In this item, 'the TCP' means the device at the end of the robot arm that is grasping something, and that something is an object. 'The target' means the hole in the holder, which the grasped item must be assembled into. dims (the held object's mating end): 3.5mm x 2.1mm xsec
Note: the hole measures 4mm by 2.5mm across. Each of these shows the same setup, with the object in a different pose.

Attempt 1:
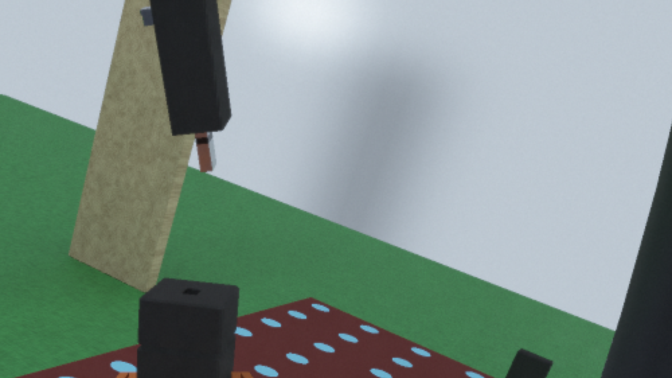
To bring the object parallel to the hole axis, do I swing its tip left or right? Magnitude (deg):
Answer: left, 11.8°

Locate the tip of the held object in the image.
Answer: [208, 168]

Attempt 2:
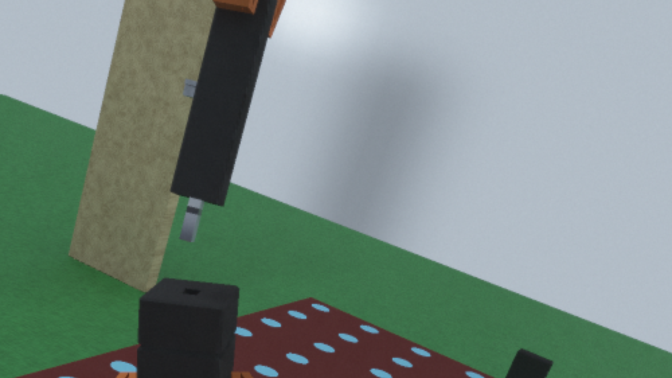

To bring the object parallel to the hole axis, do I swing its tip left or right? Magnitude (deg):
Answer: right, 11.3°

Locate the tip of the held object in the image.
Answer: [186, 240]

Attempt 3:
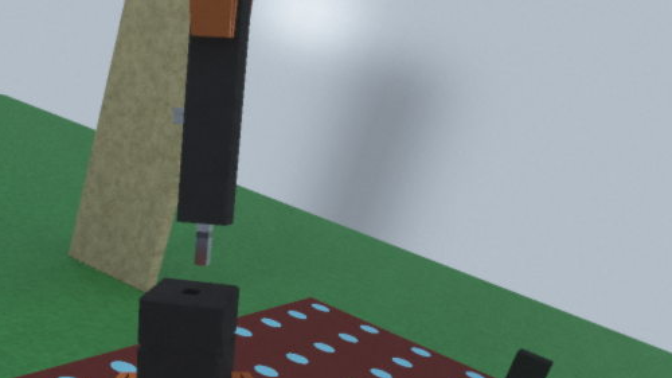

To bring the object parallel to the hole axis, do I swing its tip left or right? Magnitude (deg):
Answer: right, 0.8°

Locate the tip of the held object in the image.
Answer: [202, 264]

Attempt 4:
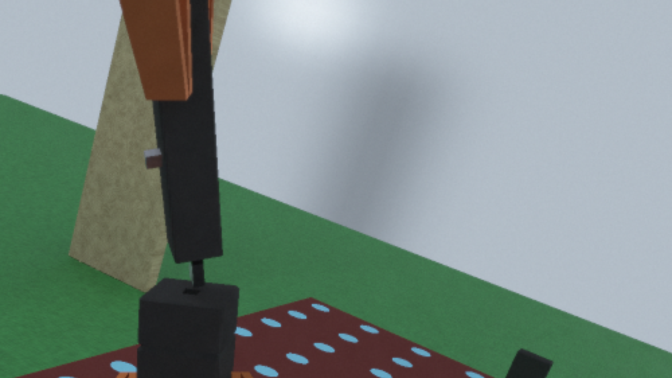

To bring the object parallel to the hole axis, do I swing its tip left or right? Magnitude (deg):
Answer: left, 7.0°

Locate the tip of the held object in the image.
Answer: [197, 281]

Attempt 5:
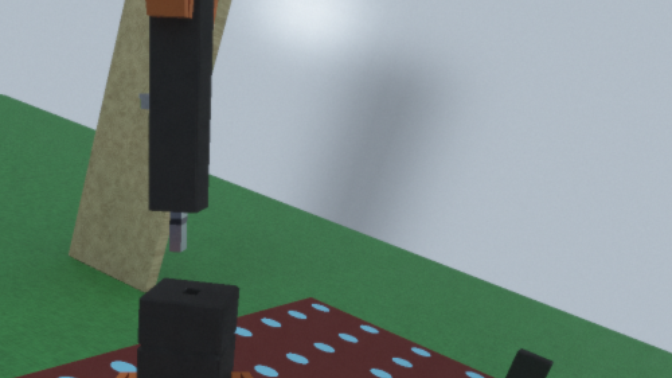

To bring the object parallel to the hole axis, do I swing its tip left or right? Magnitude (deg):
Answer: left, 1.9°

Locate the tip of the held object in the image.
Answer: [177, 250]

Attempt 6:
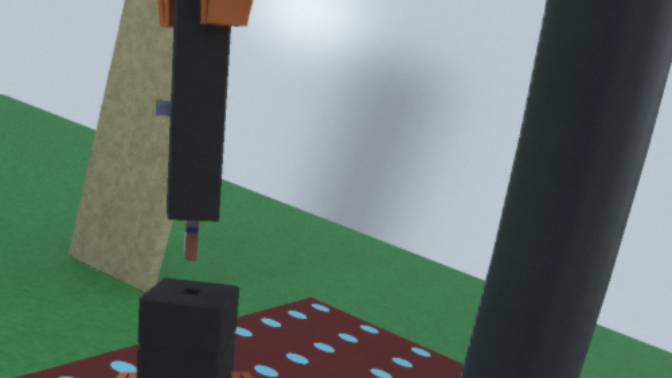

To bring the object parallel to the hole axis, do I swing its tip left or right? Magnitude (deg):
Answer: left, 0.4°

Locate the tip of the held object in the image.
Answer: [190, 258]

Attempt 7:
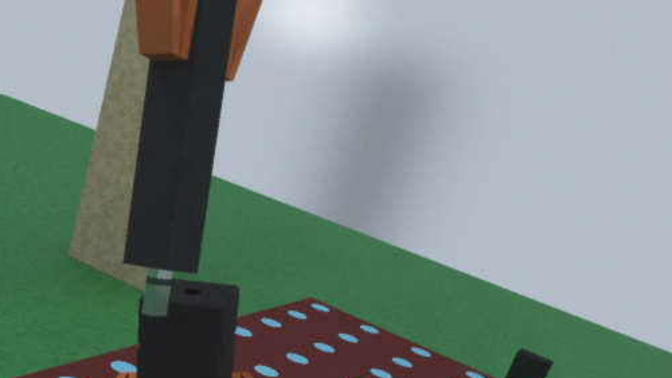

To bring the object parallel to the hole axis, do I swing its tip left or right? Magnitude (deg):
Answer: right, 5.2°

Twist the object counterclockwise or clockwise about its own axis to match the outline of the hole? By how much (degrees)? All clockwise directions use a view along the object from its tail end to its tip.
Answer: counterclockwise, 24.3°

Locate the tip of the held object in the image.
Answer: [154, 315]

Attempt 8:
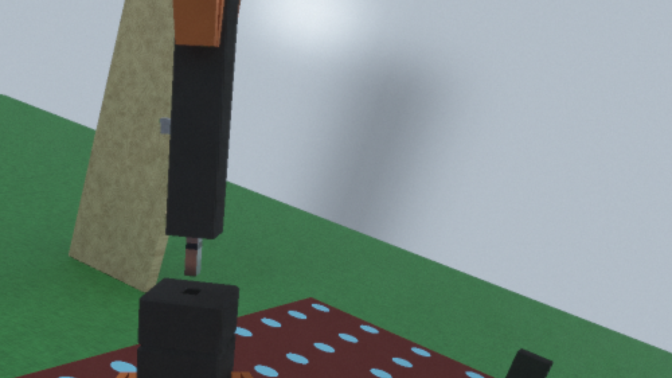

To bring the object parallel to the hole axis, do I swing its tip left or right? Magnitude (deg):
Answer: 0.0°

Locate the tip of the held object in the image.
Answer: [192, 274]
